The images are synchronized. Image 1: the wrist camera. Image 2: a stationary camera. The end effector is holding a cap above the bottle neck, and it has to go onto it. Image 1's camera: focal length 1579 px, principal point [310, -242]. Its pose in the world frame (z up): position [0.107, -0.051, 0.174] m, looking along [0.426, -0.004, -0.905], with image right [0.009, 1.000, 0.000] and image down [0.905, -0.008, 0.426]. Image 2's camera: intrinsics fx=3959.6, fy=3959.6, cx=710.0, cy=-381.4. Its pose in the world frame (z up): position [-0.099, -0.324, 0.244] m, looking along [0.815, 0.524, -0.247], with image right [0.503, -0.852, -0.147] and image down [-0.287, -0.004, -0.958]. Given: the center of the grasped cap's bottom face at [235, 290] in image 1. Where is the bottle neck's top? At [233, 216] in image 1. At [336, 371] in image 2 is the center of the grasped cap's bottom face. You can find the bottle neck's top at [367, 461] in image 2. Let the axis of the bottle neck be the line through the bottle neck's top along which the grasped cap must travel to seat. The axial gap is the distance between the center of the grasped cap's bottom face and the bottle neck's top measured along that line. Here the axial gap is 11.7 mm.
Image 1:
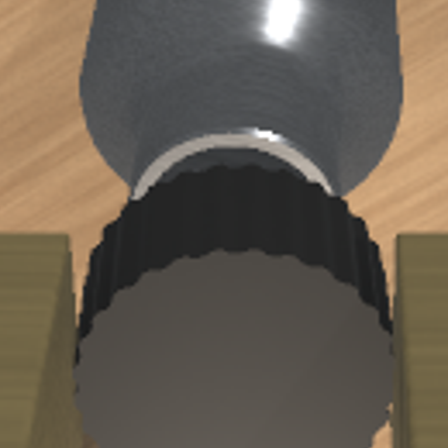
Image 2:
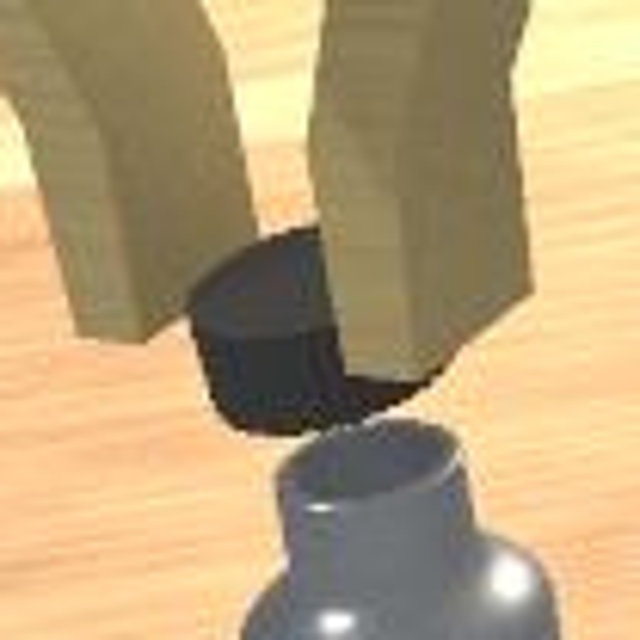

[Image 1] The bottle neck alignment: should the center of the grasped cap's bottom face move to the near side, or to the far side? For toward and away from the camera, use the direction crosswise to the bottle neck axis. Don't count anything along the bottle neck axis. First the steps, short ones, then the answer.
Image 1: leading end at [235, 290], bottle neck at [233, 216]
Image 2: leading end at [336, 371], bottle neck at [367, 461]
Let g be the gap along the axis, d the offset away from image 1's camera, and s the offset to the right in image 1
s ≈ 0.6 mm
In image 1 it looks 6.7 mm out along the axis: 0.66 g + 0.75 d = 6.7
In image 2 it looks 10.3 mm out along the axis: 0.9 g + 0.3 d + 0.3 s = 10.3
Solving: g = 11.7 mm, d = -1.4 mm
Answer: Far side
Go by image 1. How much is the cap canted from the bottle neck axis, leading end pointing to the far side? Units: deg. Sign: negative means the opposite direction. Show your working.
Leading end at [235, 290]
10 mm back along its center line: [236, 367]
If it were straight, that would be at [230, 373]
The difference has a component of 6.6 px to the near side
At about 8.45 px/mm, that's 6.6 / 8.45 = 0.8 mm
Its rear end leans asin(0.8 / 10) = 5° that way, so its leading end points to the far side
Answer: 5
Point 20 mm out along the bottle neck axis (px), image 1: [224, 370]
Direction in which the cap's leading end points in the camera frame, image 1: [-0.05, -0.36, 0.93]
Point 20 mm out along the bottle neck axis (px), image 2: [336, 298]
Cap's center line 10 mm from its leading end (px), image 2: [313, 291]
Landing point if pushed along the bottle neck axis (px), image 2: [354, 466]
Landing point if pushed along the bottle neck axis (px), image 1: [240, 204]
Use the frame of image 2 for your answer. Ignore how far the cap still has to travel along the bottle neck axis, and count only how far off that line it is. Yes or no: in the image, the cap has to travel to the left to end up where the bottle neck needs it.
No
